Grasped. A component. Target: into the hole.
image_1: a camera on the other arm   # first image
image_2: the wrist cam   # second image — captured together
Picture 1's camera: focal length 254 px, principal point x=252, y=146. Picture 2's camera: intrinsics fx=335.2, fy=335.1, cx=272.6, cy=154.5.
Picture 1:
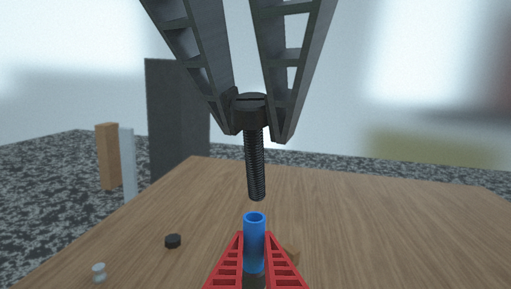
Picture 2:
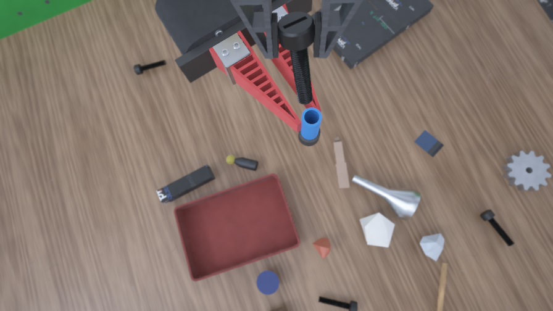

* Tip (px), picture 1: x=257, y=195
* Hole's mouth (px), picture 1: x=254, y=217
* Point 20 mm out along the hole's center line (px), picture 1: x=255, y=178
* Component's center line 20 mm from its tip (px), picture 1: x=254, y=160
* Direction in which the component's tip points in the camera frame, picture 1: [0.06, 0.82, 0.57]
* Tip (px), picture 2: x=305, y=99
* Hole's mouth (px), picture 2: x=311, y=117
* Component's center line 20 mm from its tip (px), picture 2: x=301, y=70
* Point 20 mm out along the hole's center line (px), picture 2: x=313, y=103
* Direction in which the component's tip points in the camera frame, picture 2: [0.17, 0.52, 0.84]
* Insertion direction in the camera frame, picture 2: [0.06, 0.22, 0.97]
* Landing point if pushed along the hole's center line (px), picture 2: x=304, y=108
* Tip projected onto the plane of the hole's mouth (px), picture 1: x=256, y=224

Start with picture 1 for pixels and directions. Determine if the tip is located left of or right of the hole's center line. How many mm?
1 mm right

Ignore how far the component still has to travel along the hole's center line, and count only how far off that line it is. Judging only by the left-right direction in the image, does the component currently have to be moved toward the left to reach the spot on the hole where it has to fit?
Yes

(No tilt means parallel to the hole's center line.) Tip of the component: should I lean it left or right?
Left.

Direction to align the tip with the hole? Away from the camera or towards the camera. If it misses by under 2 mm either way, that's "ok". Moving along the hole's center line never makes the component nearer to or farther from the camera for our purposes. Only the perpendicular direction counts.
Away

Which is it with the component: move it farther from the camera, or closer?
Move it farther from the camera, 6 mm.

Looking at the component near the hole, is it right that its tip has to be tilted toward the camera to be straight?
Yes

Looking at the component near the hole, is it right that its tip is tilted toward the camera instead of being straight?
No

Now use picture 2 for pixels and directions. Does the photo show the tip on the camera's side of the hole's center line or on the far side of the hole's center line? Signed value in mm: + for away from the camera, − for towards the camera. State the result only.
+4

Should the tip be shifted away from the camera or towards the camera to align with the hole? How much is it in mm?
4 mm towards
